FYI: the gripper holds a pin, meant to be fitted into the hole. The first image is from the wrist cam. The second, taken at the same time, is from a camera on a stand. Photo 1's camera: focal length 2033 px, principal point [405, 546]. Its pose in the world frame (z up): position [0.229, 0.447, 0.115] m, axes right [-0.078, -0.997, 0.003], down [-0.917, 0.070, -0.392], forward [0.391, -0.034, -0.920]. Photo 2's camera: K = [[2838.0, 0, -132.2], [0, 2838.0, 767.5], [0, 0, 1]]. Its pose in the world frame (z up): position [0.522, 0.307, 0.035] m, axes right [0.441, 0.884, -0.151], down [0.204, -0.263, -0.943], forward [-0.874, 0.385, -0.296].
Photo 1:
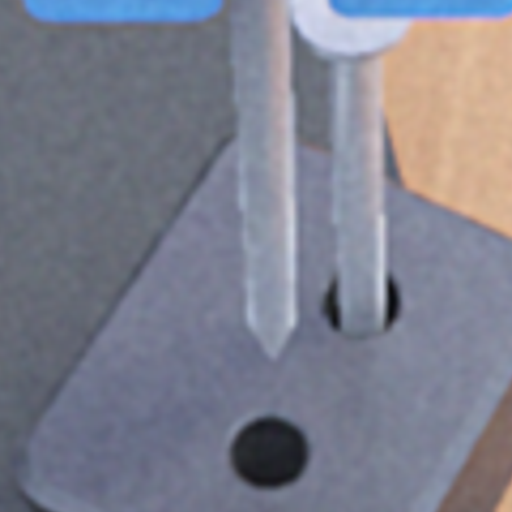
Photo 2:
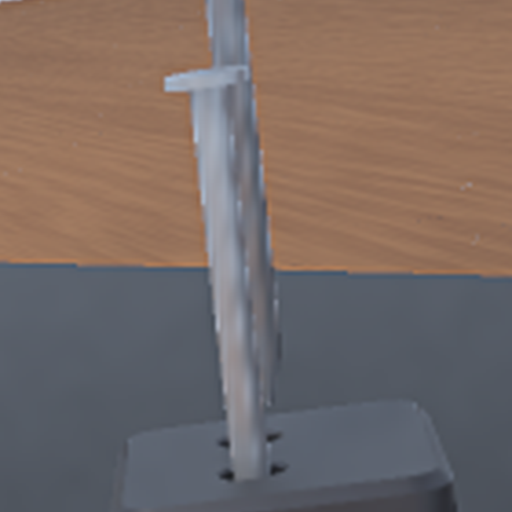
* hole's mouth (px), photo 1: [268, 450]
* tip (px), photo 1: [273, 355]
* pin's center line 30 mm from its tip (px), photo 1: [263, 88]
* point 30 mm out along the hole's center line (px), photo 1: [239, 231]
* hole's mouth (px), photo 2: [249, 438]
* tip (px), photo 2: [270, 404]
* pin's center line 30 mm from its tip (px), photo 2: [233, 79]
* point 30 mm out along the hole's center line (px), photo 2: [212, 120]
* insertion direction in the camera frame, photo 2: [0.15, 0.94, 0.30]
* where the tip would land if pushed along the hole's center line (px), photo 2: [274, 446]
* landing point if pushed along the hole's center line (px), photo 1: [276, 381]

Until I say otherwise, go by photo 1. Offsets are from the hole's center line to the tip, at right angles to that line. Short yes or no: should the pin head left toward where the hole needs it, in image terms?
Yes

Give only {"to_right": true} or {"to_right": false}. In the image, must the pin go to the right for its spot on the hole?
{"to_right": false}

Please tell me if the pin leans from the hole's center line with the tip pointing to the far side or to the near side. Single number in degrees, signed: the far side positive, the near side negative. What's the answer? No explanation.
-3

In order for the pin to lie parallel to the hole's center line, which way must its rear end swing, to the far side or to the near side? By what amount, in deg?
near side, 3 degrees

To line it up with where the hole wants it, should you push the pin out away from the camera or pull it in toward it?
Pull in

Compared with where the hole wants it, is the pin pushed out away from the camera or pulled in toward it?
Pushed out

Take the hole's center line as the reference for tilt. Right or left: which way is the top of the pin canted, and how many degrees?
Right, 2 degrees

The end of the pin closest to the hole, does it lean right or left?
It leans left.

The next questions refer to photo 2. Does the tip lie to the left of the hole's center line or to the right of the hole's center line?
right
